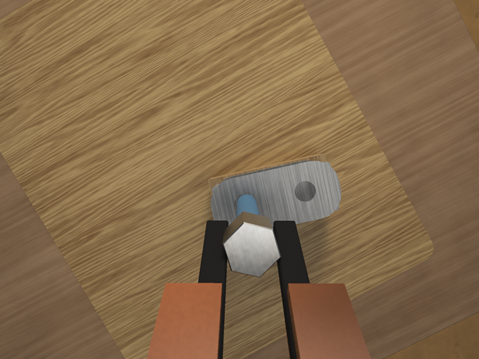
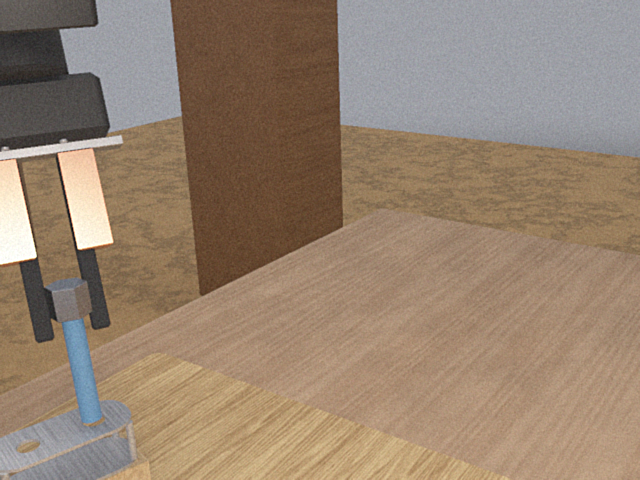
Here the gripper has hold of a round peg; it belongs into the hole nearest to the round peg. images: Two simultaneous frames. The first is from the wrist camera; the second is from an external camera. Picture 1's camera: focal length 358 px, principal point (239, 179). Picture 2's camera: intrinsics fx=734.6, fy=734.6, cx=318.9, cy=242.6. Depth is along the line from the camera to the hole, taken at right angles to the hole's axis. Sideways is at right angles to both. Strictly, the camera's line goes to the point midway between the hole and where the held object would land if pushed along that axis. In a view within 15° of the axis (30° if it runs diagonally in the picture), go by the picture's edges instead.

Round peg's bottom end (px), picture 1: (246, 203)
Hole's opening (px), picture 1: (244, 204)
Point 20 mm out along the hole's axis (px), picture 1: (244, 209)
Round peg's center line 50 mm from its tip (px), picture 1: (248, 223)
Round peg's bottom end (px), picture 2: (91, 417)
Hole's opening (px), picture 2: (93, 419)
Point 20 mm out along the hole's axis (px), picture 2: (89, 393)
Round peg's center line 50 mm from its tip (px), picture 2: (77, 347)
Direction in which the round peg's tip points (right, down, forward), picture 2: [0.09, 0.96, 0.28]
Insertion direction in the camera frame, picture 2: [0.04, 0.94, 0.35]
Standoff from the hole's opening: 2.5 mm
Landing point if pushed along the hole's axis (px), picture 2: (92, 421)
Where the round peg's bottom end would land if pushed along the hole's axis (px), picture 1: (246, 203)
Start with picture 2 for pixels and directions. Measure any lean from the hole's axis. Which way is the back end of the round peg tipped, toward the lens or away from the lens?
Away from the lens
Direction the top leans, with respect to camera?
Away from the camera.
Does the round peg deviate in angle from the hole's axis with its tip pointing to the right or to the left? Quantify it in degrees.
Right, 1°
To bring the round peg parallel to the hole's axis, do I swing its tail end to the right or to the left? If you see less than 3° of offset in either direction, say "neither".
neither
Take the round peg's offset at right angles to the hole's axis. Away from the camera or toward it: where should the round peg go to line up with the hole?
Away from it
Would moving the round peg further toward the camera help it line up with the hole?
No
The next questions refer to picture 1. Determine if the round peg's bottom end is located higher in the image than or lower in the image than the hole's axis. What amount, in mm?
Higher, 1.0 mm
